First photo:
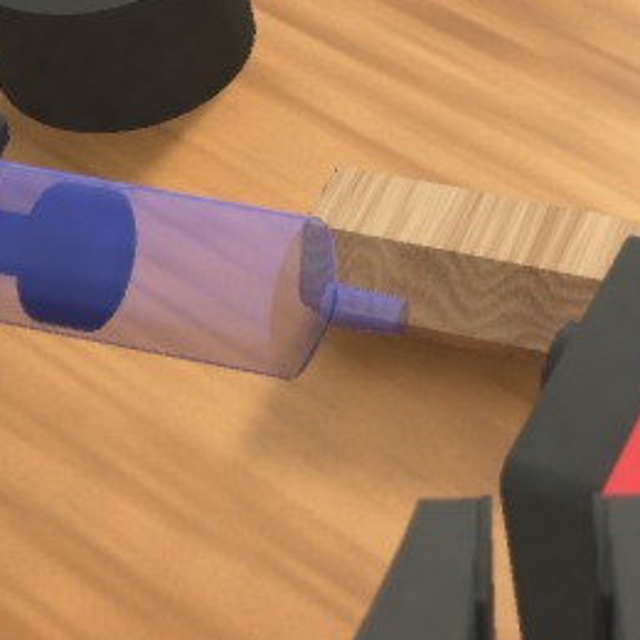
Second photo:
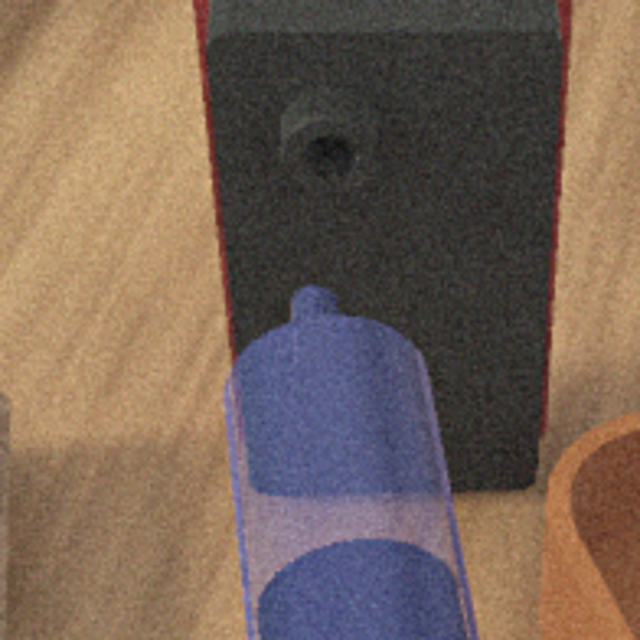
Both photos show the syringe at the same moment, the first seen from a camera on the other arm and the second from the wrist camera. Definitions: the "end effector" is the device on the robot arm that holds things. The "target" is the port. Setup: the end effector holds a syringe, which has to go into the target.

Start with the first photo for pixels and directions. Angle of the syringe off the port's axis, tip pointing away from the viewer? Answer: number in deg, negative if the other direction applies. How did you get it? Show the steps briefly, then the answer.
Tip at (403, 318)
30 mm back along its center line: (155, 271)
If it were straight, that would be at (169, 251)
The difference has a component of 9.2 px toward the viewer
At about 4.33 px/mm, that's 9.2 / 4.33 = 2.1 mm
Its rear end leans asin(2.1 / 30) = 4° that way, so its tip points away from the viewer
Answer: 4
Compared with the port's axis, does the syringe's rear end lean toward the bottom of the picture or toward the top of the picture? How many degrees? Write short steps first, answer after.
Tip at (403, 318)
30 mm back along its center line: (155, 271)
If it were straight, that would be at (169, 251)
The difference has a component of 22.6 px toward the bottom of the picture
At about 8.75 px/mm, that's 22.6 / 8.75 = 2.6 mm
Its rear end leans asin(2.6 / 30) = 5° that way, so its tip points toward the top of the picture
Answer: 5° down
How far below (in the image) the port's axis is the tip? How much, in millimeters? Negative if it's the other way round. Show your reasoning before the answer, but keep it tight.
Tip at (403, 318), port at (557, 364)
Gap along the axis ≈ 19.4 mm
Pushed straight in, it lands at (563, 363)
Its miss has a component of 2.4 px toward the top of the picture
Scale that way ≈ 9.31 px/mm
Offset = 2.4 / 9.31 = 0.3 mm
Answer: -0.3
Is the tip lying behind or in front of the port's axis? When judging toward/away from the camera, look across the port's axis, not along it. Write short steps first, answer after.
The first photo: tip at (403, 318), port at (557, 364)
The second photo: tip at (313, 301), port at (329, 157)
Let g be the gap along the axis, d the offset away from the first photo's camera, and s the offset downward in the first photo
s ≈ -0.3 mm
In the first photo it looks 17.8 mm out along the axis: 0.95 g - 0.3 d = 17.8
In the second photo it looks 13.4 mm out along the axis: 0.63 g + 0.64 d + 0.44 s = 13.4
Solving: g = 19.4 mm, d = 2.1 mm
Answer: behind
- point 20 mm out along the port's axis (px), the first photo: (390, 316)
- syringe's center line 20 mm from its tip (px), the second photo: (336, 456)
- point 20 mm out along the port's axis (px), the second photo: (328, 294)
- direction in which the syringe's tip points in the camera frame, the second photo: [-0.16, -0.75, 0.65]
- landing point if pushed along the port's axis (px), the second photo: (315, 169)
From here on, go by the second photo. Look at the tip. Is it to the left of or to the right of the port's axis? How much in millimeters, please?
1.4 mm left
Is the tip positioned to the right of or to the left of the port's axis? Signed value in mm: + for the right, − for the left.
-1.4
